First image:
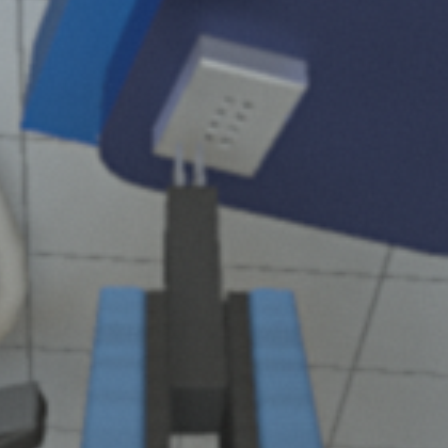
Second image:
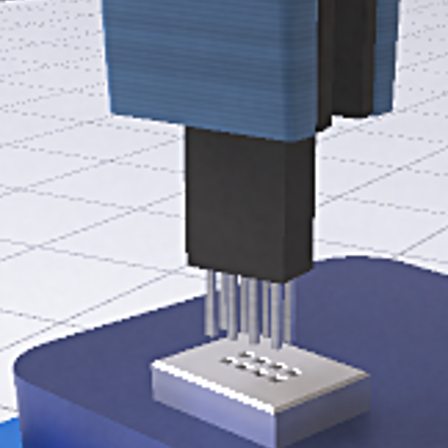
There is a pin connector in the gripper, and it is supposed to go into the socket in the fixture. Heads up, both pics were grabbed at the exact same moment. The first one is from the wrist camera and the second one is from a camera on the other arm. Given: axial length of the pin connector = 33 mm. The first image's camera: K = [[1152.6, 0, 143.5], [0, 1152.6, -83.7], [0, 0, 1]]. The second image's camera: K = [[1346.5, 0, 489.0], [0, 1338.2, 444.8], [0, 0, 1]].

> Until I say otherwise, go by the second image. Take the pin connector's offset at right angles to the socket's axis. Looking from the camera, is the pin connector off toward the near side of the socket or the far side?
Near side

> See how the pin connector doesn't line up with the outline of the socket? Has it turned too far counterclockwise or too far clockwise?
counterclockwise

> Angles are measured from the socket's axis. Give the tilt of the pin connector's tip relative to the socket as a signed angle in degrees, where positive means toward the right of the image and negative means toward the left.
-2°

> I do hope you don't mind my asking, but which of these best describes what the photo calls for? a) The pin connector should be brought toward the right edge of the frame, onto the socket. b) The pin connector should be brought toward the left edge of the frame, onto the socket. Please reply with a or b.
a

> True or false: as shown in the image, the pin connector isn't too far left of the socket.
False
